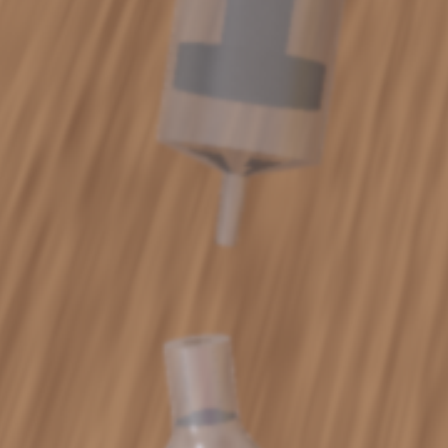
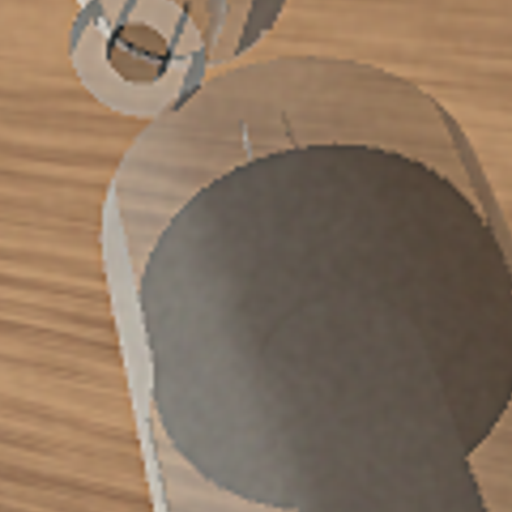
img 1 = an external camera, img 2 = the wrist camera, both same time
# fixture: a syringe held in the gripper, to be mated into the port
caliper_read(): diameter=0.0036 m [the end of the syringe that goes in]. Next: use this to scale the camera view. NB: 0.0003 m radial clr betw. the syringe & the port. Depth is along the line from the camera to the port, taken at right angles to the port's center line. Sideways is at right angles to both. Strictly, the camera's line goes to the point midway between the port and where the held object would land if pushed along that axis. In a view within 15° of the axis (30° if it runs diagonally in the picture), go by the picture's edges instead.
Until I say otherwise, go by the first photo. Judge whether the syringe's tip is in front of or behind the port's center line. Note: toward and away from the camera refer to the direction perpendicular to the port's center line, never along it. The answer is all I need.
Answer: behind
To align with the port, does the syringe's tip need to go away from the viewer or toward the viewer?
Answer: toward
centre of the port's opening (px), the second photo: (138, 53)
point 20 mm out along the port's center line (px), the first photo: (179, 197)
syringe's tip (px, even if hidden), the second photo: (263, 123)
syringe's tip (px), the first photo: (225, 245)
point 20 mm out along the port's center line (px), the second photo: (85, 173)
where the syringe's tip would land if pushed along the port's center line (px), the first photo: (234, 327)
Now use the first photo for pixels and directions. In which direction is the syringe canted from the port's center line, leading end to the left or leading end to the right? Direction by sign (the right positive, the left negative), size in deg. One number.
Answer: -15
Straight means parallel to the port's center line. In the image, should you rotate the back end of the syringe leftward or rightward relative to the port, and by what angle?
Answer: Leftward, 15°
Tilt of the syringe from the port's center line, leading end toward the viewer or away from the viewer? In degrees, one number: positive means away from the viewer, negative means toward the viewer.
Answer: -8
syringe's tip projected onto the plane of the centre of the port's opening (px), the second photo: (282, 57)
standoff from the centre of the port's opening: 11.7 mm
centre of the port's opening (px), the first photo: (196, 341)
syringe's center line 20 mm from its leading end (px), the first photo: (245, 102)
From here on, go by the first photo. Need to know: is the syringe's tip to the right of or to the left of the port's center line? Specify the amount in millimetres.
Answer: 5.5 mm right
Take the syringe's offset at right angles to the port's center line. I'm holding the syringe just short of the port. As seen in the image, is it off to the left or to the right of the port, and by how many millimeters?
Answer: To the right, 5.5 mm
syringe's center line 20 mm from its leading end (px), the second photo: (321, 299)
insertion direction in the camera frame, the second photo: [-0.04, -0.58, 0.82]
